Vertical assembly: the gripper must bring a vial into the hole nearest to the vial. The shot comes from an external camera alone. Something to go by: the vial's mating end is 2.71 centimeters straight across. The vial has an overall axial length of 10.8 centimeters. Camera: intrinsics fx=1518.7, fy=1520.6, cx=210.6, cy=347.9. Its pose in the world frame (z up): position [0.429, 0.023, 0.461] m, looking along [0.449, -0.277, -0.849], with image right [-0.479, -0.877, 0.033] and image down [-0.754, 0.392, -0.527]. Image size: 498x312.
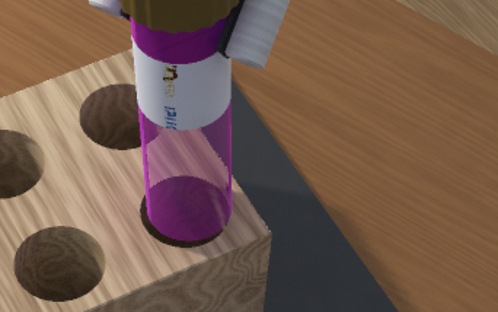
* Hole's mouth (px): (184, 211)
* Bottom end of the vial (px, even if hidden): (189, 208)
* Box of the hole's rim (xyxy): [140, 175, 229, 247]
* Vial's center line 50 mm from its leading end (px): (184, 102)
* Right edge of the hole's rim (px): (229, 212)
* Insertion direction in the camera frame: [-0.03, 0.53, 0.85]
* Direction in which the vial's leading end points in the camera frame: [0.02, 0.54, 0.84]
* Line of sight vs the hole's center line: 37°
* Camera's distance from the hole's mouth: 48.8 cm
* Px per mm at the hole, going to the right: 3.1
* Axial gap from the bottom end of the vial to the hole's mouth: 3 mm
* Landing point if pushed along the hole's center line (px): (189, 213)
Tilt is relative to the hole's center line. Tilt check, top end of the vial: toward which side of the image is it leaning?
Left
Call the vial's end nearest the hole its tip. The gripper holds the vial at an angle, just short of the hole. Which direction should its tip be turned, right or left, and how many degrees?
Left, 3 degrees
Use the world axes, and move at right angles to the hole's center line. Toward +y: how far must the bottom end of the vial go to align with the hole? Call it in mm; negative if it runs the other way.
1
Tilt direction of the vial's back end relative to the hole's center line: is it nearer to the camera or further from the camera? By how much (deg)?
Further, 1°
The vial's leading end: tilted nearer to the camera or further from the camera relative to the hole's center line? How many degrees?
Nearer, 1°
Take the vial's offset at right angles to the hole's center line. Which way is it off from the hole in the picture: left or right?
Right
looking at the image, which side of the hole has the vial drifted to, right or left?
right
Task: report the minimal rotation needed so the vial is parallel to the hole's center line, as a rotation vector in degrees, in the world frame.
[2, -2, 0]
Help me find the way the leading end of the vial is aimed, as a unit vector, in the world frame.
[-0.04, -0.04, -1.00]
